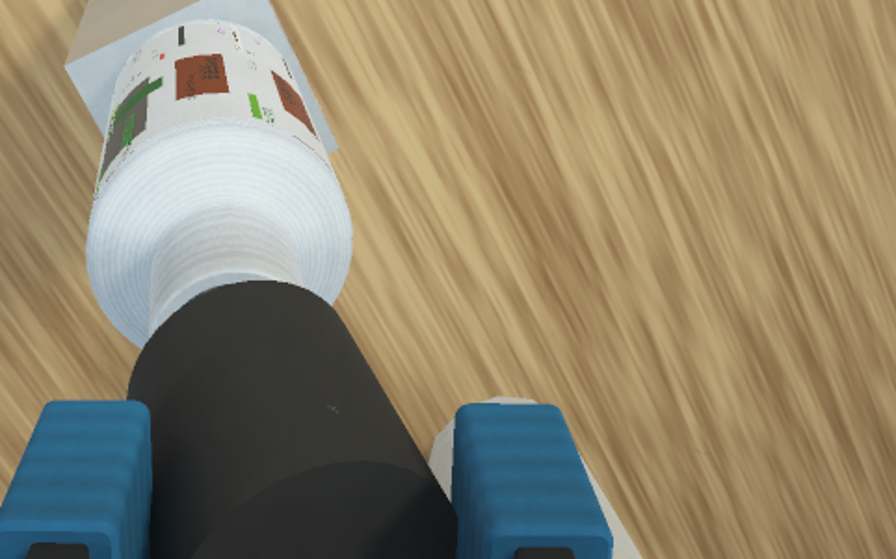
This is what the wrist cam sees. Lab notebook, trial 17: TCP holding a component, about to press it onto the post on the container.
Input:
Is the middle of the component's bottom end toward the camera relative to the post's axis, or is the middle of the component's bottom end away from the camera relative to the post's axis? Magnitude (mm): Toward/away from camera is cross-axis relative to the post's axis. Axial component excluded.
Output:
Toward, 7 mm
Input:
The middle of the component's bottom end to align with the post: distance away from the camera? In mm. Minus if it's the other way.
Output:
7
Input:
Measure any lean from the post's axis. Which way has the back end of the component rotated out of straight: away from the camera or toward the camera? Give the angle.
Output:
Away from the camera, 2°
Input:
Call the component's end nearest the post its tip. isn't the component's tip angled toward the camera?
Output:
yes
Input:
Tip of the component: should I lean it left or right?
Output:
Right.
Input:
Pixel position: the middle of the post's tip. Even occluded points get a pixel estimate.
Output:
(233, 345)
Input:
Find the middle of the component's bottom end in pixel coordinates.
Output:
(243, 383)
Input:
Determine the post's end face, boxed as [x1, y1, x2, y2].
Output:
[151, 273, 312, 414]
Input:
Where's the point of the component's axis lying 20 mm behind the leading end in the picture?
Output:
(292, 515)
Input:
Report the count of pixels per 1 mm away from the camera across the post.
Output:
6.5
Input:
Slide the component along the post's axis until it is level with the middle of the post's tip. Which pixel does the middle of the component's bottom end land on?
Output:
(232, 295)
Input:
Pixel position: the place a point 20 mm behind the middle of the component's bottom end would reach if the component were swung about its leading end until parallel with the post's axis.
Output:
(260, 518)
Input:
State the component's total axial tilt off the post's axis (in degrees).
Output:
9°
